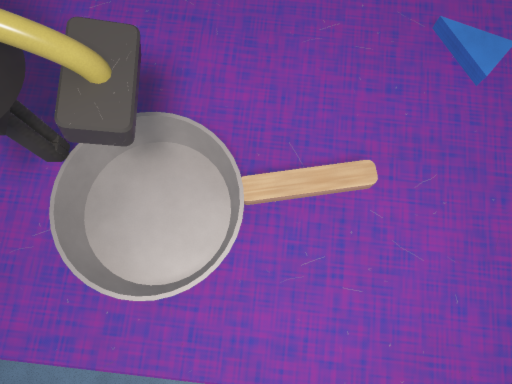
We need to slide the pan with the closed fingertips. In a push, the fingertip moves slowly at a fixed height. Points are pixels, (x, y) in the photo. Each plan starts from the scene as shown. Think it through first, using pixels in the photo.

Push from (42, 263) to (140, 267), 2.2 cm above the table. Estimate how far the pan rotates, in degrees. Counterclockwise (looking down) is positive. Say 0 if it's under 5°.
Center of mass: (164, 206)
Looking along the push, its line passes 5.4 cm right of the center of mass.
Pushing on the right turns it counterclockwise.
Answer: 27

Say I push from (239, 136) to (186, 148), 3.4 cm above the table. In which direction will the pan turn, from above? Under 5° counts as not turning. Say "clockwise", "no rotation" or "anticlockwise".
Center of mass: (164, 206)
Looking along the push, its line passes 4.2 cm right of the center of mass.
Pushing on the right turns it counterclockwise.
Answer: anticlockwise

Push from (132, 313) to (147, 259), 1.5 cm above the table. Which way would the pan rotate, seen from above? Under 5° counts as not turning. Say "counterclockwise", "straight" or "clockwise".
Center of mass: (164, 206)
Looking along the push, its line passes 0.1 cm left of the center of mass.
That leaves almost no lever to turn it.
Answer: straight
